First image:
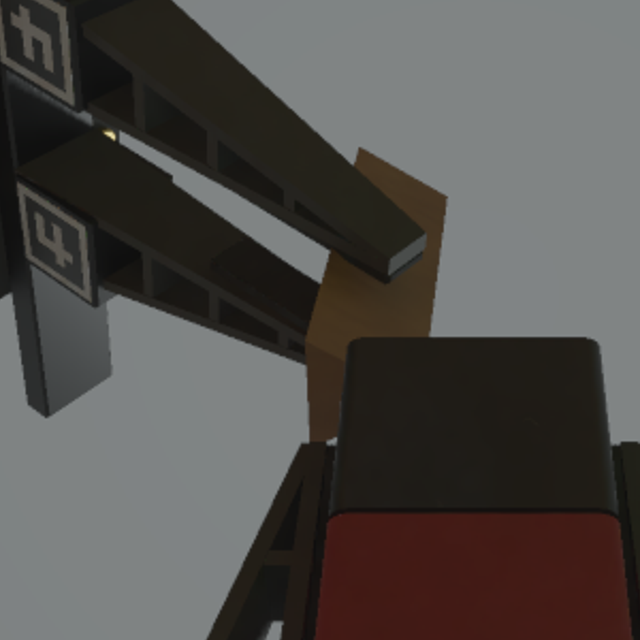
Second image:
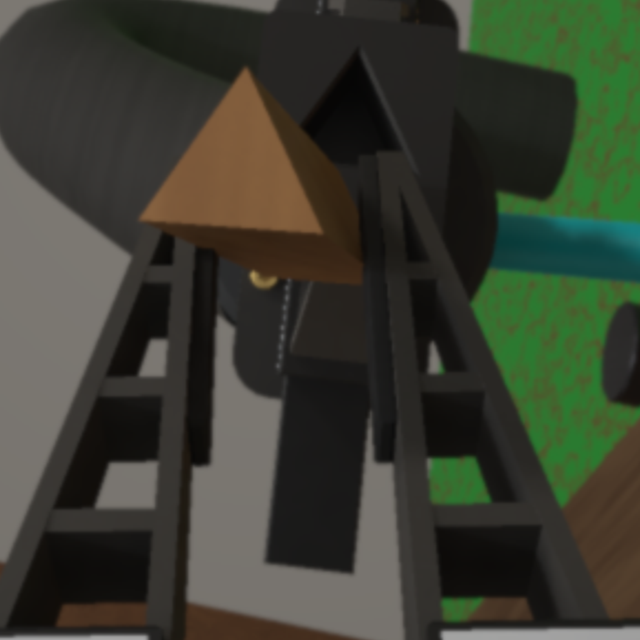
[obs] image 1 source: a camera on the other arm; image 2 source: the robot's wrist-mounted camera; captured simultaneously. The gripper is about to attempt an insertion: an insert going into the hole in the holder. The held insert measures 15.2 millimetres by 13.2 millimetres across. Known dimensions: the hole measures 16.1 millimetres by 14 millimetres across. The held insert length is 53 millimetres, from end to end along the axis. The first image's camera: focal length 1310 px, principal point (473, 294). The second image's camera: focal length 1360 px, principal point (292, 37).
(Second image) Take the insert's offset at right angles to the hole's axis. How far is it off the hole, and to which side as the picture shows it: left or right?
2.5 mm to the left
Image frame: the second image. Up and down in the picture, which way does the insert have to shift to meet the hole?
Up
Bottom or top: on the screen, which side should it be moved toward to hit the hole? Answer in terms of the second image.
top
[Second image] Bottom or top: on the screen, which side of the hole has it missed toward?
bottom
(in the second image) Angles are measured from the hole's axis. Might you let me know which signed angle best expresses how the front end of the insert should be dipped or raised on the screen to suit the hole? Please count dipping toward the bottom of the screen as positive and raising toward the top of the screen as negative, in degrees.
-3.4°
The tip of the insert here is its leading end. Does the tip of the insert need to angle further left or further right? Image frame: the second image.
Further left
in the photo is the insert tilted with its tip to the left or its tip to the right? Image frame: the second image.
right
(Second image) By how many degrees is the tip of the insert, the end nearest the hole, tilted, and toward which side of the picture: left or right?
9.0° to the right
